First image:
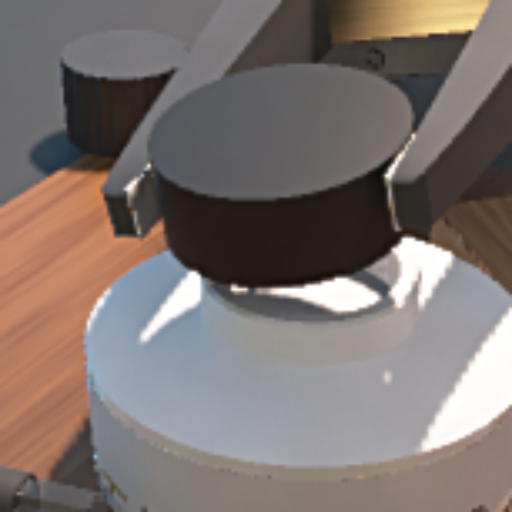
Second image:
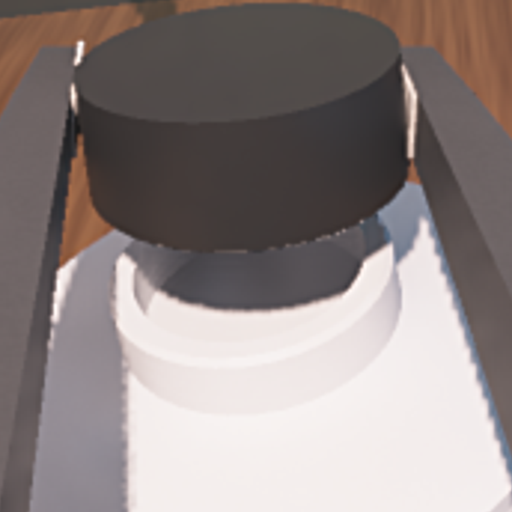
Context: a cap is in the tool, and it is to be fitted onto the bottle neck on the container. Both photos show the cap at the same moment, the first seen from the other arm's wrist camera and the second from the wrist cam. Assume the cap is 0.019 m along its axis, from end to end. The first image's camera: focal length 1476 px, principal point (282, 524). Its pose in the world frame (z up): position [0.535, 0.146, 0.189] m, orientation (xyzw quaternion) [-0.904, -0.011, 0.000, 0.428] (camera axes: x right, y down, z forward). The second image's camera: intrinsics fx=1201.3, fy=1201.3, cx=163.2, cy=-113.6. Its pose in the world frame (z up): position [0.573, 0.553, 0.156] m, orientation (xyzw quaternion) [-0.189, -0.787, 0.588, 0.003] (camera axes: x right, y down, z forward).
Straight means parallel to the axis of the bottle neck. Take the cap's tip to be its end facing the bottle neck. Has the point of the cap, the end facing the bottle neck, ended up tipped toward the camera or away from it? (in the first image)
Away from it

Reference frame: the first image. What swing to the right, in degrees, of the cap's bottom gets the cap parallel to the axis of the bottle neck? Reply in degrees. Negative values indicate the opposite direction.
-7.2

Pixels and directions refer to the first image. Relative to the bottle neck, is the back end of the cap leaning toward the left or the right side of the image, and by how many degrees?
Toward the left side, 7.2 degrees

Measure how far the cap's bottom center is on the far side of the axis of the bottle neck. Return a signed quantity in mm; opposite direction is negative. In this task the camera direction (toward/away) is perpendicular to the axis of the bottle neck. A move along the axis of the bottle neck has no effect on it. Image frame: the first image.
-3.2

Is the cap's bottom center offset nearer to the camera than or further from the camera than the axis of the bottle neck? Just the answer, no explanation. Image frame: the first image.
Nearer
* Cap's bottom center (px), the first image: (291, 216)
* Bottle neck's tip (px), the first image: (310, 266)
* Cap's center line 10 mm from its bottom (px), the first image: (284, 169)
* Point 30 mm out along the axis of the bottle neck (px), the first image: (314, 121)
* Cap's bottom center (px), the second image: (248, 171)
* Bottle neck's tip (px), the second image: (247, 259)
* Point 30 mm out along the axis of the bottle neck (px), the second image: (206, 86)
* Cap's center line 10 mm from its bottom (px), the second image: (241, 110)
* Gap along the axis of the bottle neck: 12.3 mm
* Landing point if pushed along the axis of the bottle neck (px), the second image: (263, 239)
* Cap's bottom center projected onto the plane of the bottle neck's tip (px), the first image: (290, 273)
